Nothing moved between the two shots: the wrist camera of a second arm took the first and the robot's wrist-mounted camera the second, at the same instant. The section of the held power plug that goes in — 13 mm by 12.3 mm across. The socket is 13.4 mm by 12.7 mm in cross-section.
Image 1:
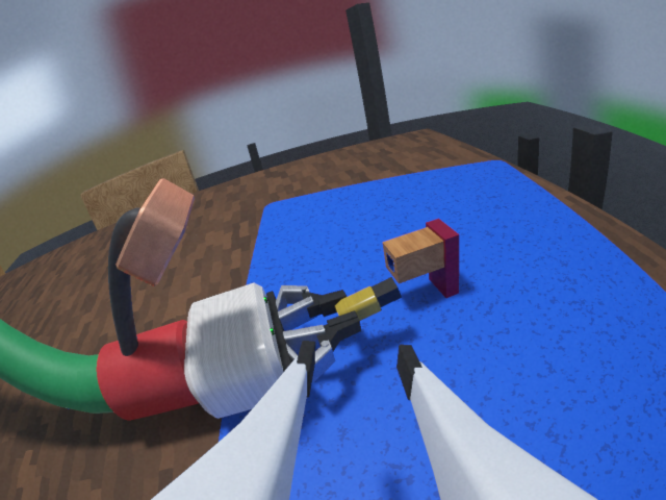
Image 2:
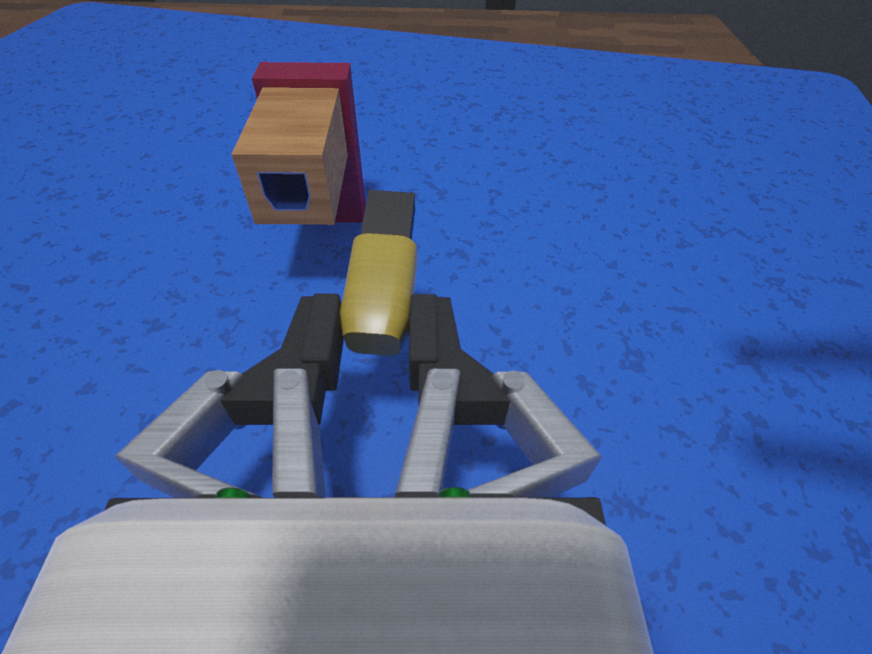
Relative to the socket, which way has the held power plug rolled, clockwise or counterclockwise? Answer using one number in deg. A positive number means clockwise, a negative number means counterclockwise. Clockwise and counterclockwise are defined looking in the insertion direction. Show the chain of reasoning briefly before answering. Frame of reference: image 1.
Across its tip, its midline runs from (394, 281) to (399, 293)
Matched to the socket, that would run from (394, 281) to (399, 293)
So it's rolled about 0°
Final answer: 0
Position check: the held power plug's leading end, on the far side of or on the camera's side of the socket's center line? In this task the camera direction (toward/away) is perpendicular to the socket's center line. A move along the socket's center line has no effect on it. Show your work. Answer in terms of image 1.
Image 1: tip at (397, 287), socket at (390, 262)
Image 2: tip at (393, 205), socket at (286, 191)
Let g be the gap along the axis, d the offset away from image 1's camera, and s the offset downward in image 1
s ≈ 19.3 mm
In image 1 it looks 1.3 mm out along the axis: 0.96 g + 0.28 d - 0.01 s = 1.3
In image 2 it looks -7.1 mm out along the axis: 0.62 g + 0.71 d + 0.34 s = -7.1
Solving: g = 9.6 mm, d = -27.6 mm
Final answer: Camera's side
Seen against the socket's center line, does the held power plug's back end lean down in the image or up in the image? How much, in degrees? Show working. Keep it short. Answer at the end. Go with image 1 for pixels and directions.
Tip at (397, 287)
30 mm back along its center line: (359, 306)
If it were straight, that would be at (357, 302)
The difference has a component of 4.7 px down in the image
At about 1.43 px/mm, that's 4.7 / 1.43 = 3.3 mm
Its back end leans asin(3.3 / 30) = 6° that way, so its tip points up in the image
Final answer: Down, 6°
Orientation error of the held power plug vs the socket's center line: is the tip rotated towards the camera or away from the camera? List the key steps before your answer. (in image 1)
If it were straight, the held power plug would be seen about 74° from end-on
It's seen about 86° from end-on
Its back end leans 86 - 74 = 12° away from the camera, so its tip points towards the camera
Final answer: Towards
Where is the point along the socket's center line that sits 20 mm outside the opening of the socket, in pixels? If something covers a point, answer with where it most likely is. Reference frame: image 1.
(367, 271)
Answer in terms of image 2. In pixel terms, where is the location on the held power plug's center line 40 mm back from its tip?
(375, 326)
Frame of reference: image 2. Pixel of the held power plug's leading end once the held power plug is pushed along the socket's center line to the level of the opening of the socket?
(394, 186)
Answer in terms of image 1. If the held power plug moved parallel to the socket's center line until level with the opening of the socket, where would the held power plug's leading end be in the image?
(408, 283)
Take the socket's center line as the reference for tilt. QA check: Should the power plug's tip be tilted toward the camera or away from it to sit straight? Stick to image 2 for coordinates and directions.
The tip should be tilted 13° away from the camera.
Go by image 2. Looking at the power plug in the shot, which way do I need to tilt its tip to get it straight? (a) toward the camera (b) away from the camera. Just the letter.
b
